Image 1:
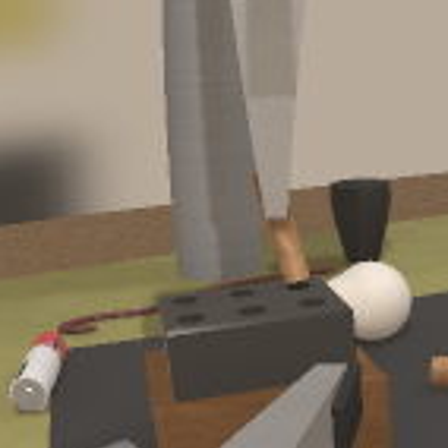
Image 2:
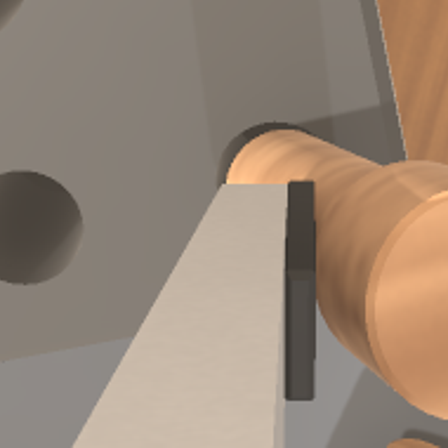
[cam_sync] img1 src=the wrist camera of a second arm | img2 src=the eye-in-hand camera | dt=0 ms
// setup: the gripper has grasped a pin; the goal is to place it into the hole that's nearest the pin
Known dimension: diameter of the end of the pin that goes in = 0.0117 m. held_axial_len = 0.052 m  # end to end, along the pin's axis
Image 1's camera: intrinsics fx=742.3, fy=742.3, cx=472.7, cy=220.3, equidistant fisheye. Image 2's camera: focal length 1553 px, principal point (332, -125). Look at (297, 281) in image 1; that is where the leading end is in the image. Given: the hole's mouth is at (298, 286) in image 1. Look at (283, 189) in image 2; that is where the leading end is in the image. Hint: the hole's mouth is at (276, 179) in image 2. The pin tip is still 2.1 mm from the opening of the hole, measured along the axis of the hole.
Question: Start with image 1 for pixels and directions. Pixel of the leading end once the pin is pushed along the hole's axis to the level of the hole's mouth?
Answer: (298, 285)
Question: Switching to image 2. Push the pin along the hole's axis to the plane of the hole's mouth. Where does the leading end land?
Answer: (283, 181)
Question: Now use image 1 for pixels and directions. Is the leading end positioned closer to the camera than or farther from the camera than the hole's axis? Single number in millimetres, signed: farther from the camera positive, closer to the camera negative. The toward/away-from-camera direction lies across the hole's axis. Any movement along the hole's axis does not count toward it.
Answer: 1
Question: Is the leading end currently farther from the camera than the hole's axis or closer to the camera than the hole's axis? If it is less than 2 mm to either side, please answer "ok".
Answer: ok
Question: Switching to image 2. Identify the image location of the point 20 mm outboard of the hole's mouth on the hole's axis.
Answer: (271, 262)
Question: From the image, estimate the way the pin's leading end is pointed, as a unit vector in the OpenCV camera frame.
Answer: [-0.28, 0.05, 0.96]
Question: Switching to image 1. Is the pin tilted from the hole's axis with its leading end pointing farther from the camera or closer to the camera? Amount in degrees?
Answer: closer, 16°
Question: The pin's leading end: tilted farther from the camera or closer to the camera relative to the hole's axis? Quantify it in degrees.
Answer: closer, 16°
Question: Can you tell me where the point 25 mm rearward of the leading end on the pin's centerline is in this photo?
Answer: (282, 228)
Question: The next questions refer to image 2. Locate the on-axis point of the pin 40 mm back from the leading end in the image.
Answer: (418, 268)
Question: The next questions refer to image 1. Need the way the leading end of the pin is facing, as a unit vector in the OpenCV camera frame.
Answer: [0.28, 0.96, 0.00]
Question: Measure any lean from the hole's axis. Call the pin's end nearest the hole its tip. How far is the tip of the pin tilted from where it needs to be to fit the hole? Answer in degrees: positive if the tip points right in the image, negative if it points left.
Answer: +12°
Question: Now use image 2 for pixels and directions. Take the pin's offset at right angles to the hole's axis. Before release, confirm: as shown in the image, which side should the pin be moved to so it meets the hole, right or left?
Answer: Left
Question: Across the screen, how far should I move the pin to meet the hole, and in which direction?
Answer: 1 mm to the left
